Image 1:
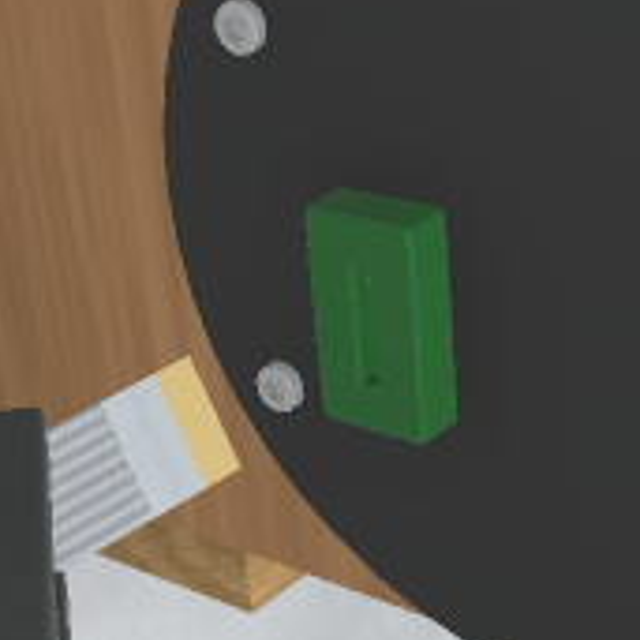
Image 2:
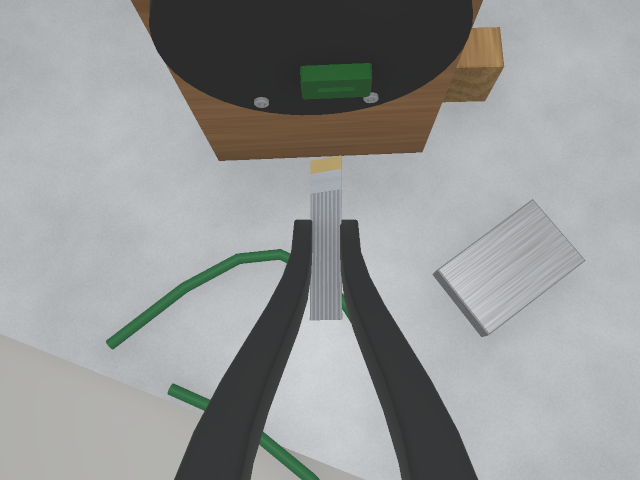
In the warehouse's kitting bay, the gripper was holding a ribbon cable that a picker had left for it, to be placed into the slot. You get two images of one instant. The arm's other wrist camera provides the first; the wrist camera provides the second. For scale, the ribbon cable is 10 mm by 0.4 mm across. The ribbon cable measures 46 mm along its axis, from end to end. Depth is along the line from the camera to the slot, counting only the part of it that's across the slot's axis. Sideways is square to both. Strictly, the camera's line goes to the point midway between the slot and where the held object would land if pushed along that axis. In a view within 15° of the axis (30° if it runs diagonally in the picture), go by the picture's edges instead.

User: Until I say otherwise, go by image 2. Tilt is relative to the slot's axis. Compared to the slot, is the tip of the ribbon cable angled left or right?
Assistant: Right.

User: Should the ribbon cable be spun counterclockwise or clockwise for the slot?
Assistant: Clockwise

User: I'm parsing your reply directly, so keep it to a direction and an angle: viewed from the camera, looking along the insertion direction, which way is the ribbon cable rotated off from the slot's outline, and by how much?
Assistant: counterclockwise 28°

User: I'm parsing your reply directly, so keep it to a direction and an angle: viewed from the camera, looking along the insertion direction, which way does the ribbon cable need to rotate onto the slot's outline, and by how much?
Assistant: clockwise 28°

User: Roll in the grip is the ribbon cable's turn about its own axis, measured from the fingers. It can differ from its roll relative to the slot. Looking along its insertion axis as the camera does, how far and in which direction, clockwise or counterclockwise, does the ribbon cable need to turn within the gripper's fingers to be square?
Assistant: It needs to turn 29° clockwise in the fingers.

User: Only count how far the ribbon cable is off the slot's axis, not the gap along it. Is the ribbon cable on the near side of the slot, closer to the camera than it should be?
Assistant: Yes

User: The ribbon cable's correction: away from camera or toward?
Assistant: Away from the camera.

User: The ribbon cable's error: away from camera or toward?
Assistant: Toward the camera.

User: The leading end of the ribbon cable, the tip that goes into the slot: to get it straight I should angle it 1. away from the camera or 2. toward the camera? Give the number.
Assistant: 1

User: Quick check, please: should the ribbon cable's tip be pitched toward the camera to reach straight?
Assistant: No

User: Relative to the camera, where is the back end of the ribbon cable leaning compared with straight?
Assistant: Away from the camera

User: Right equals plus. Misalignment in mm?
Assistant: -4 mm

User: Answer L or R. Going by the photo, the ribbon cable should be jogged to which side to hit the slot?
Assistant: R

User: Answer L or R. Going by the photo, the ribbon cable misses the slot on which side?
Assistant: L
